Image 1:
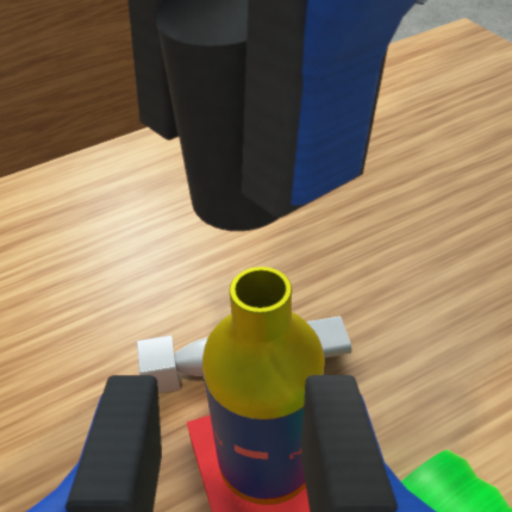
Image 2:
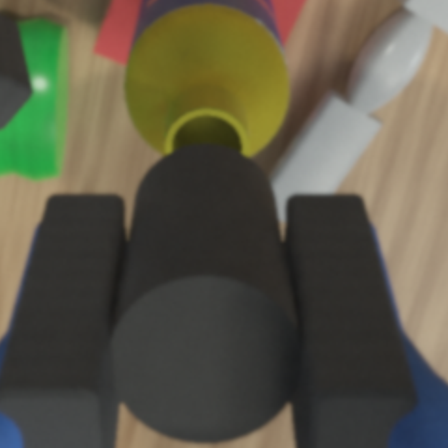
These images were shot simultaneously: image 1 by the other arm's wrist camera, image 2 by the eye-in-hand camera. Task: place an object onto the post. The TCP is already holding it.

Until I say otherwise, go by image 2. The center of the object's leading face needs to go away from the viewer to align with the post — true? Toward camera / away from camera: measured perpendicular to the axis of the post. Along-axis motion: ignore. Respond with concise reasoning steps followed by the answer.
Image 2: leading end at (205, 210), post at (206, 147)
Image 1: leading end at (242, 196), post at (260, 288)
Let g be the gap along the axis, d the offset away from image 2's camera, and s the offset to the right in image 2
s ≈ -0.2 mm
In image 2 it looks 7.1 mm out along the axis: 0.41 g + 0.91 d = 7.1
In image 1 it looks 14.9 mm out along the axis: 0.67 g + 0.48 d + 0.56 s = 14.9
Solving: g = 24.8 mm, d = -3.4 mm
So: yes

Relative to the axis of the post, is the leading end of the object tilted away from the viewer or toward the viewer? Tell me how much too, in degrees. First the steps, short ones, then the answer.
Leading end at (205, 210)
30 mm back along its center line: (205, 361)
If it were straight, that would be at (205, 374)
The difference has a component of 13.1 px toward the viewer
At about 9.79 px/mm, that's 13.1 / 9.79 = 1.3 mm
Its back end leans asin(1.3 / 30) = 2° that way, so its leading end points away from the viewer
So: 2° away
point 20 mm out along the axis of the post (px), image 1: (257, 209)
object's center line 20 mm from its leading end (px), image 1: (230, 85)
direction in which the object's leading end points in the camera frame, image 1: [0.09, 0.63, 0.77]
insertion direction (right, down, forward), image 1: [0.06, 0.66, 0.75]
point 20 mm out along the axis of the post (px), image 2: (207, 215)
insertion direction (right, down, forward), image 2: [0.00, -0.34, 0.94]
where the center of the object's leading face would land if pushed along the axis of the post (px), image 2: (205, 125)
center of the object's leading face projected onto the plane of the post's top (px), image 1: (248, 298)
